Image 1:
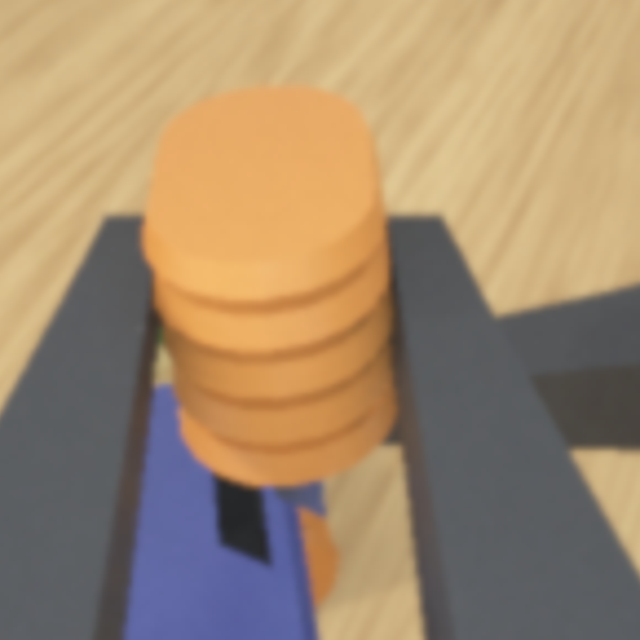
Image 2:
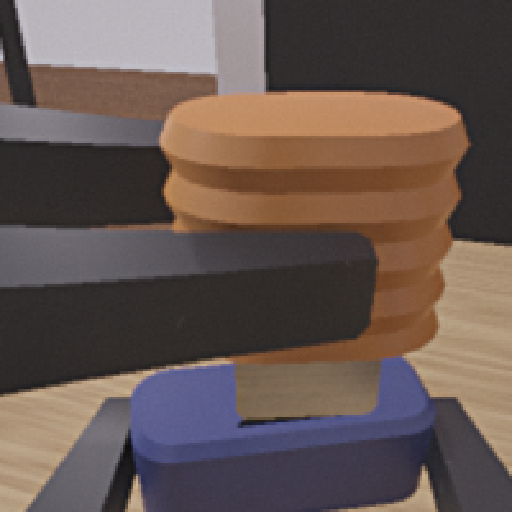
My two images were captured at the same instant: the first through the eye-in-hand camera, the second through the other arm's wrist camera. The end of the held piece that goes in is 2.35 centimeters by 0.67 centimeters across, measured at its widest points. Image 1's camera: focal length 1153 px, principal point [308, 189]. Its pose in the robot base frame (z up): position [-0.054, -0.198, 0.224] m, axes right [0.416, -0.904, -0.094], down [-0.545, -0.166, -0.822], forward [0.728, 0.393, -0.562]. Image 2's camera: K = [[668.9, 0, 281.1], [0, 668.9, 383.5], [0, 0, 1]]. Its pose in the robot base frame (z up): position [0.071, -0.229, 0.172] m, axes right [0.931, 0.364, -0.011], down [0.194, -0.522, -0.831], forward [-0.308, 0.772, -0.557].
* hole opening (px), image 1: [239, 501]
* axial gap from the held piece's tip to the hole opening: 8 mm
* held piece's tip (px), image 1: [300, 459]
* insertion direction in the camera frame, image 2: [-0.02, 0.77, 0.64]
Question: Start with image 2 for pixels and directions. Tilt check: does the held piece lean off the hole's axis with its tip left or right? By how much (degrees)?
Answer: 1 degree right
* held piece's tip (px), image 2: [304, 406]
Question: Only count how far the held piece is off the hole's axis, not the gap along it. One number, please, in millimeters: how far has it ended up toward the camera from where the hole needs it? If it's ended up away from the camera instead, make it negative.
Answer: +8 mm
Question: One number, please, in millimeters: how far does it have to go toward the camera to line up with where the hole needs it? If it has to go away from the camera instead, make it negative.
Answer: -8 mm
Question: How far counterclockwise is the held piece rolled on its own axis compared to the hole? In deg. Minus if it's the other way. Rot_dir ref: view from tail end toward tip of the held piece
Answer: -6
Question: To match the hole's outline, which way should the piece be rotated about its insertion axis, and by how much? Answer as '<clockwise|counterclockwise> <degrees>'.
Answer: counterclockwise 6
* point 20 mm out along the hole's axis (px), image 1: [237, 394]
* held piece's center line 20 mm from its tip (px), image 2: [308, 301]
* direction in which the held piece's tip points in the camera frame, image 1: [0.09, 0.83, 0.54]
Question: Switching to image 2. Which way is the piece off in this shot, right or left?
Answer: It's off to the right.
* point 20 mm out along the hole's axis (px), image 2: [301, 320]
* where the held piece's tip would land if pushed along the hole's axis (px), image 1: [299, 500]
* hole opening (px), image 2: [296, 407]
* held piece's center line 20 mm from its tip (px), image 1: [285, 348]
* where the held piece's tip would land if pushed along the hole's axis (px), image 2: [302, 439]
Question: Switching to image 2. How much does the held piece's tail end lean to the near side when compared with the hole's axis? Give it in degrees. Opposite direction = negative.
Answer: -6
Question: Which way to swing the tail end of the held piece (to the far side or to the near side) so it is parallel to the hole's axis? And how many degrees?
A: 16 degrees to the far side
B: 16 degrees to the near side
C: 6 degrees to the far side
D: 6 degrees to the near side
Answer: D
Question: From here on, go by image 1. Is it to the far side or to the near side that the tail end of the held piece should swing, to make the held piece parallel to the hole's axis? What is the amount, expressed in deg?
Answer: 0 degrees
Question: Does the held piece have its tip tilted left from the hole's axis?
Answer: no
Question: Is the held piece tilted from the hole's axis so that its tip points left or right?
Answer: right
